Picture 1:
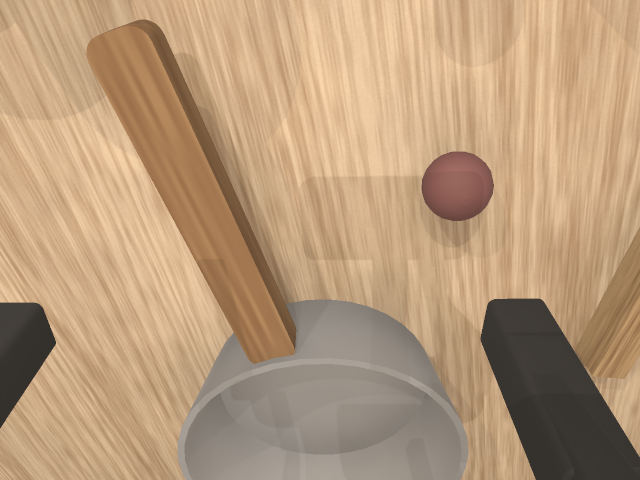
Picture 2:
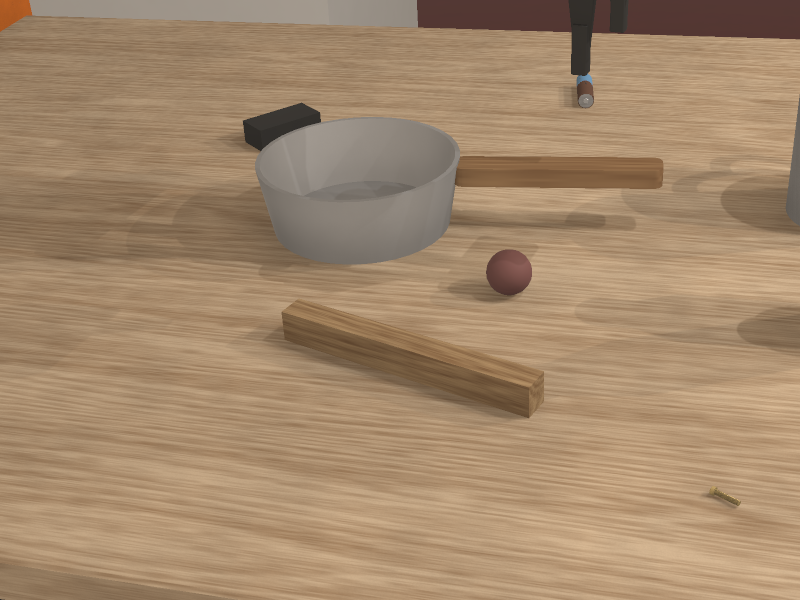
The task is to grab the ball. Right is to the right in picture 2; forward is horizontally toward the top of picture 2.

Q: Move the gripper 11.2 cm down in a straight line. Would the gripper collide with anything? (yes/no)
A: yes
